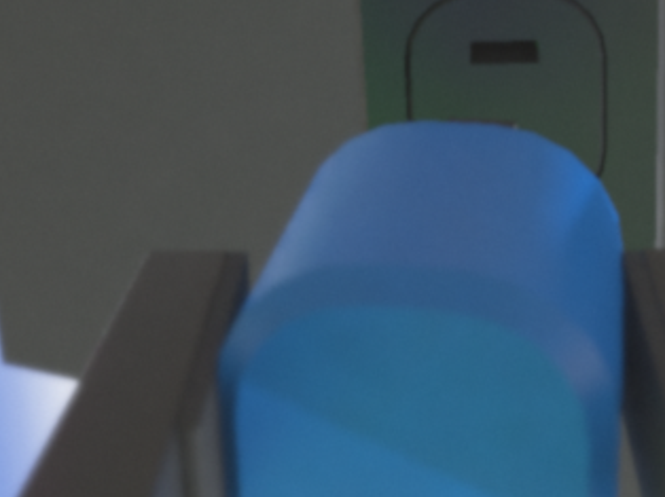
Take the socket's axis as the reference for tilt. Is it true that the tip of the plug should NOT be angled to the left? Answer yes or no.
no
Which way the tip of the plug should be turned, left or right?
It should be turned to the left.
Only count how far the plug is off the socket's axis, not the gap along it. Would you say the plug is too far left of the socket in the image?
Yes
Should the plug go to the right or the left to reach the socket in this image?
The right
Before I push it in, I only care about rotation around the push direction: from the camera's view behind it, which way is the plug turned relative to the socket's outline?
Clockwise
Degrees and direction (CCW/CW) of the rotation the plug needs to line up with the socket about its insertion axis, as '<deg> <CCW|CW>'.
2 CCW
